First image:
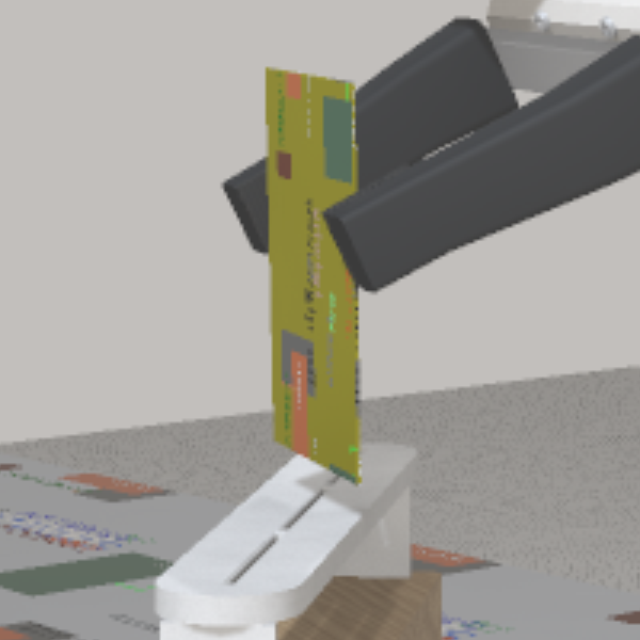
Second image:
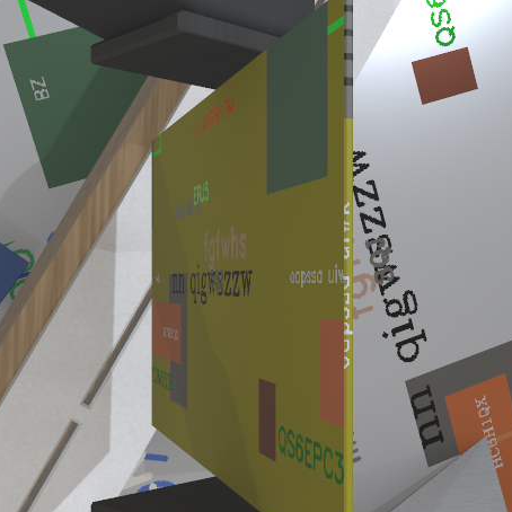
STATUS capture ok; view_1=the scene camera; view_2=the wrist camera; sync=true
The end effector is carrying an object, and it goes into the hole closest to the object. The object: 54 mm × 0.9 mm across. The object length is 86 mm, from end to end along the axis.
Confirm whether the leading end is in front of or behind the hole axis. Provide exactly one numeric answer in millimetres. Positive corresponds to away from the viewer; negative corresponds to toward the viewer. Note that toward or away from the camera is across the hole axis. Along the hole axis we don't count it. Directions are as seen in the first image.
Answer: -0.4
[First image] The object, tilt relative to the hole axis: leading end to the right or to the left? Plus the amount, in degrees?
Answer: right, 0.5°
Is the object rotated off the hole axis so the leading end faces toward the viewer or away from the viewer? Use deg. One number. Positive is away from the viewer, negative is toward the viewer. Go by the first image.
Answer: 2.7
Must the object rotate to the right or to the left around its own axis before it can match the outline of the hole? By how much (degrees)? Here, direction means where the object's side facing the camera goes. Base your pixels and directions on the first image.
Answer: left, 30.2°
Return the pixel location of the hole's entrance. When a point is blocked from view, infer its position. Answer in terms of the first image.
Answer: (305, 507)
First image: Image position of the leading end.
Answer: (315, 462)
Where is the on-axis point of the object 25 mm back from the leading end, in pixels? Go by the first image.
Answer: (313, 352)
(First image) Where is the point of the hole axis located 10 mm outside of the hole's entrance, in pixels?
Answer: (304, 463)
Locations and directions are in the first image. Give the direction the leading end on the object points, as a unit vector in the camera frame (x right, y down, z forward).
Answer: [0.03, 0.97, 0.25]
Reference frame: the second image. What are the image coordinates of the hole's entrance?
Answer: (154, 286)
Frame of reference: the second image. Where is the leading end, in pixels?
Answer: (153, 283)
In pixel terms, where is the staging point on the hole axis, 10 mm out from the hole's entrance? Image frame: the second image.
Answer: (164, 289)
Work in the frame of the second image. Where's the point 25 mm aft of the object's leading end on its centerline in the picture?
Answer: (185, 283)
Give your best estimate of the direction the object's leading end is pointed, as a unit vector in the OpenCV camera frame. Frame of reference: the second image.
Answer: [-0.30, 0.00, 0.96]
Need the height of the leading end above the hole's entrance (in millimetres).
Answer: 10.2 mm
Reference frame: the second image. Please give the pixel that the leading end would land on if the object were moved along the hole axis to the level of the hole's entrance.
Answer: (144, 280)
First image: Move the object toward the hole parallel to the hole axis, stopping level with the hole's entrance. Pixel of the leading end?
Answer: (316, 507)
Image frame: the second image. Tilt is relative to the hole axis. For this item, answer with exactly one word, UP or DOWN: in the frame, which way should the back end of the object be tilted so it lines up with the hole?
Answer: DOWN
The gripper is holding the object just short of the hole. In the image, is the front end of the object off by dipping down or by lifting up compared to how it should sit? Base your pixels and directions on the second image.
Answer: down
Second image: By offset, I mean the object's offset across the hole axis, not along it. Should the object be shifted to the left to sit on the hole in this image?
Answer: No
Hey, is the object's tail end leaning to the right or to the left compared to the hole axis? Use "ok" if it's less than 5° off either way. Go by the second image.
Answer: ok
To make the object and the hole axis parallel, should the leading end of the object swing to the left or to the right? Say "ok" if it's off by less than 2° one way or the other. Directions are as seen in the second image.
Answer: ok
